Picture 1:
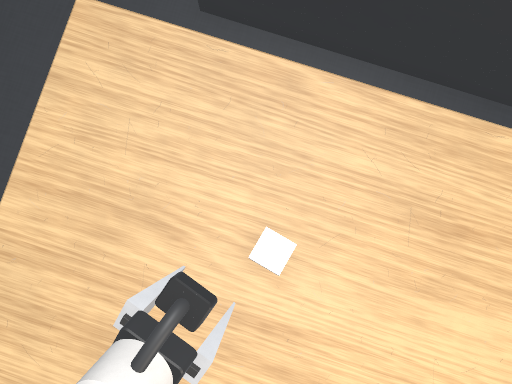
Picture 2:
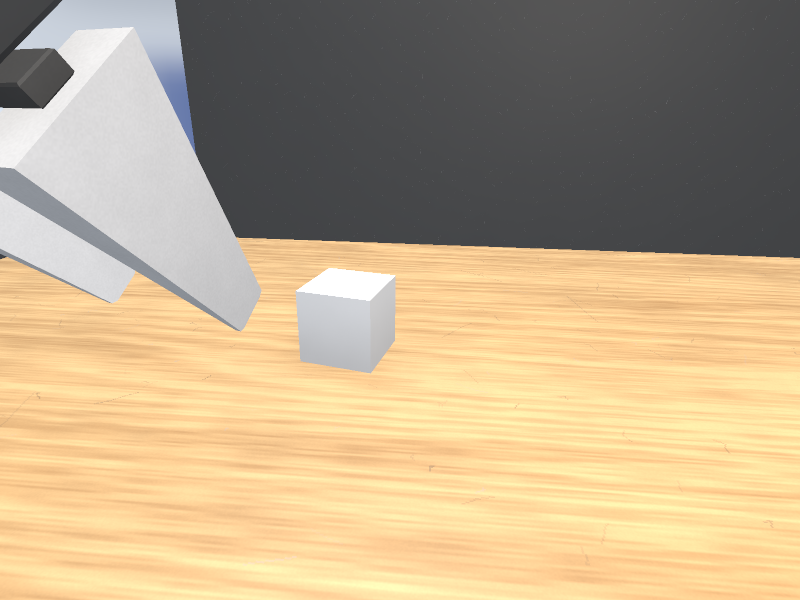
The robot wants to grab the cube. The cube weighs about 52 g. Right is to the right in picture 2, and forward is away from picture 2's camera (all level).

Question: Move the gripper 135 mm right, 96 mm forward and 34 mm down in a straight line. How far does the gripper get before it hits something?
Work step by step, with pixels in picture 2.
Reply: Path of the gripper's tip: (183, 298) to (479, 295)
Height above the table: 51 mm to 17 mm
After 88 mm, a finger hits the cube at (319, 274).
Answer: About 88 mm
